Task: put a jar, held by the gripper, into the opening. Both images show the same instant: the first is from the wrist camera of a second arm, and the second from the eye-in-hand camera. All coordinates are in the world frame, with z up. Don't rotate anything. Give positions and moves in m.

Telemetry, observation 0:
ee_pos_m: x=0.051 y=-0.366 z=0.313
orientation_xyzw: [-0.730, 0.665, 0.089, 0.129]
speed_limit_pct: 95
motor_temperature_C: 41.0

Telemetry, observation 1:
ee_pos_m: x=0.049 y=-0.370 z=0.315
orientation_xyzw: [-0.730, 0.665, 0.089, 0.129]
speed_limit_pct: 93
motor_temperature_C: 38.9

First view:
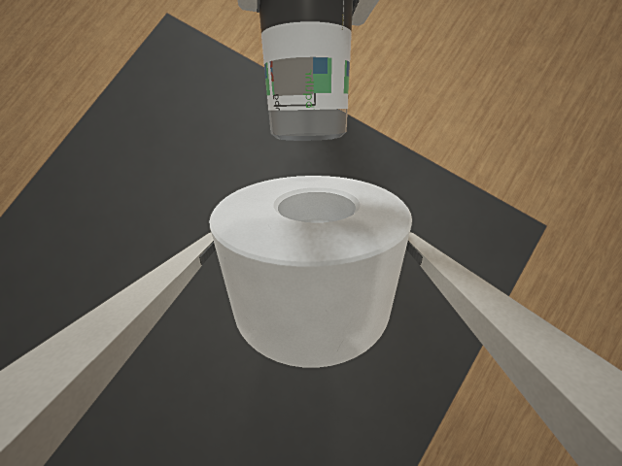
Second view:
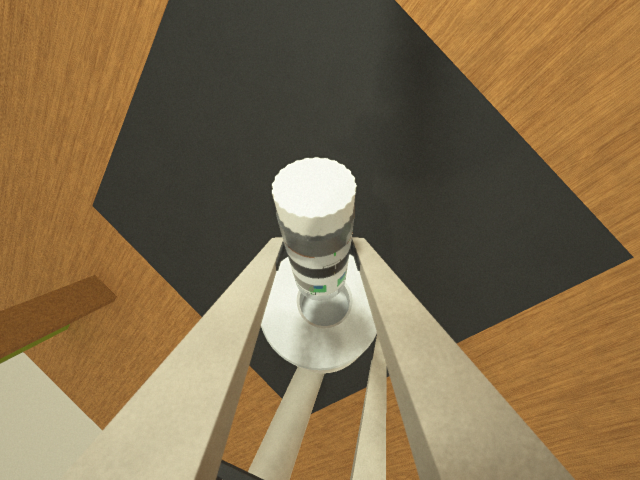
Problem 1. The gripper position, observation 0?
x=0.051 y=-0.366 z=0.313
